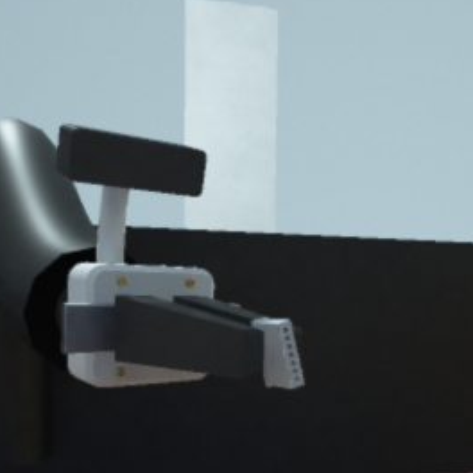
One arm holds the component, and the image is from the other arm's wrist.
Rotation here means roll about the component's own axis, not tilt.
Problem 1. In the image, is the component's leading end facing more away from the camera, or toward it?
toward
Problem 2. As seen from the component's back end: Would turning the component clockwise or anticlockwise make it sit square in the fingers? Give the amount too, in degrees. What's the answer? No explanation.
14 degrees anticlockwise
